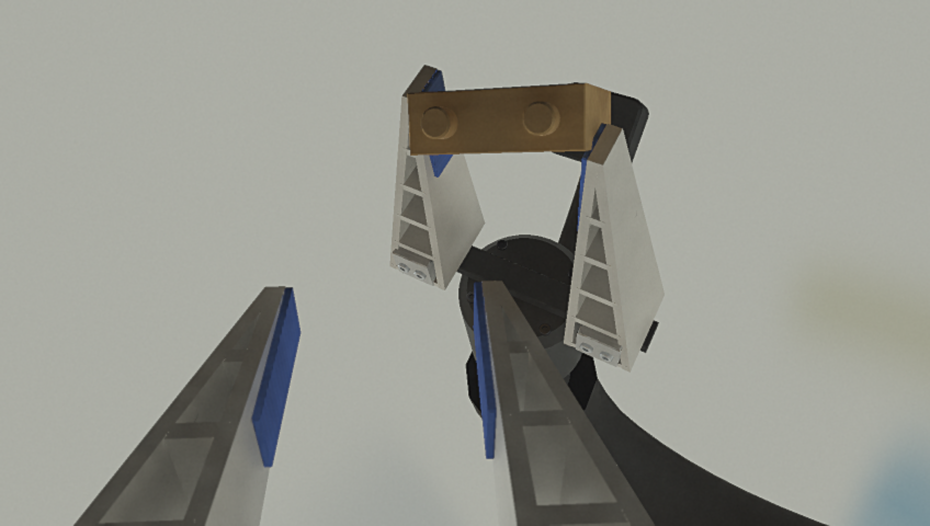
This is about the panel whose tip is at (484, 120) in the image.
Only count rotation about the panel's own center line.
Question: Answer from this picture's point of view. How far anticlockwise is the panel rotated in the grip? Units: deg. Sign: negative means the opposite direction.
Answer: 19.6
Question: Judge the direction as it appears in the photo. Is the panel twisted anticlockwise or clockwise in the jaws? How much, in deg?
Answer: anticlockwise, 19.6°
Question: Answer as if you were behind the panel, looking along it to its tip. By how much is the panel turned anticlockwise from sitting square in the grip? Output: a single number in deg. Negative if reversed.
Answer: -19.6
